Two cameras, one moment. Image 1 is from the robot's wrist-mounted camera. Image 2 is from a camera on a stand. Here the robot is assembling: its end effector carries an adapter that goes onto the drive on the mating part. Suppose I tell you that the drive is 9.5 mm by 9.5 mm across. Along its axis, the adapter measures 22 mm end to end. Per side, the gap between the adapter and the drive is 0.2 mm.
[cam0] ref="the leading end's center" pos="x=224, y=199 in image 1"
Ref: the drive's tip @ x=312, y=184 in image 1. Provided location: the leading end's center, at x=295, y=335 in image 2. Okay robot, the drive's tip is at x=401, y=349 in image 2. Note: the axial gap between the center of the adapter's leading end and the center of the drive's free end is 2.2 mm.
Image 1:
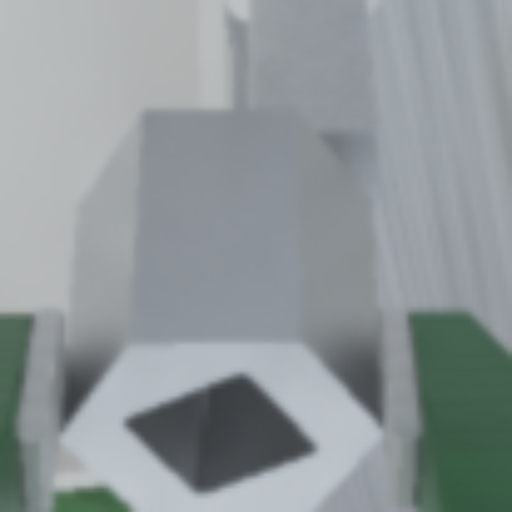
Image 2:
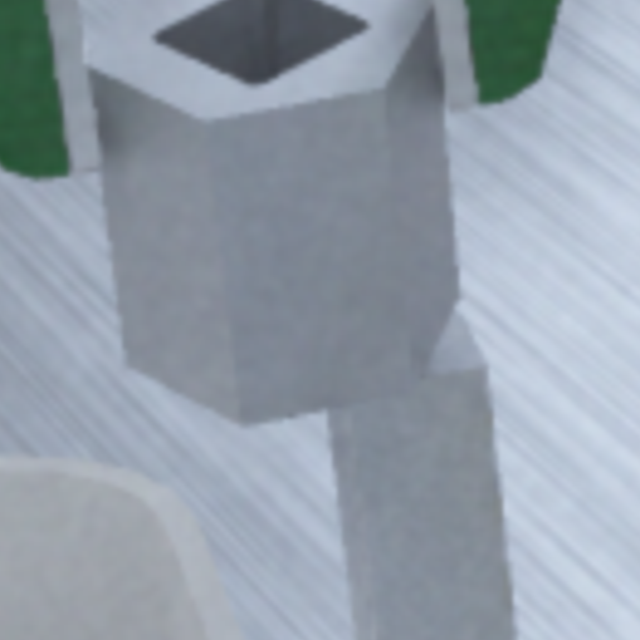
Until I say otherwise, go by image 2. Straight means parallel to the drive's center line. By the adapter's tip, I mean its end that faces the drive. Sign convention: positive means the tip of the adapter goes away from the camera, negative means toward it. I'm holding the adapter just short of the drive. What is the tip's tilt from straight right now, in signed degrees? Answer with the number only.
8

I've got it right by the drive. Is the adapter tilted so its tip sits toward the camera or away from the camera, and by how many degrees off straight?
Tip away from the camera, 8°
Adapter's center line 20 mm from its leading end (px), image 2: x=264, y=60
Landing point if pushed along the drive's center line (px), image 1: x=225, y=182

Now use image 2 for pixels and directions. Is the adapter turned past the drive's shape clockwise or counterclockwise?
counterclockwise
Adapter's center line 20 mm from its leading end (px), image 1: x=221, y=412
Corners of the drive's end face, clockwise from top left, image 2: x=314, y=334, x=458, y=308, x=489, y=365, x=341, y=393

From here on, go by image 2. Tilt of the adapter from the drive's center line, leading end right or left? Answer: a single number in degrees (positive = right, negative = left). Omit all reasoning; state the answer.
-1

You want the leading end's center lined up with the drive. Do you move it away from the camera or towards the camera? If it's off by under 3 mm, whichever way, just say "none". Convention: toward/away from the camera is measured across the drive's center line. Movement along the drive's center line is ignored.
none
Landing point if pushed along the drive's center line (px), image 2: x=299, y=367
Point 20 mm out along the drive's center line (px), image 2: x=366, y=58
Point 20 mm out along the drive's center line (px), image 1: x=320, y=361
